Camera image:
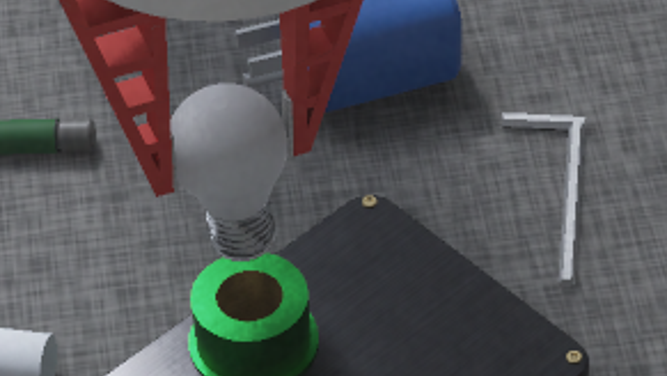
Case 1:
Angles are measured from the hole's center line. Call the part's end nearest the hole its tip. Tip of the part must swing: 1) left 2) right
1

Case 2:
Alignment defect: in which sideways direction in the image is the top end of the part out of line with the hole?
Left

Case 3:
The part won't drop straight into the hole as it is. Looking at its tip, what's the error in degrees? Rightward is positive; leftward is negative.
+3°
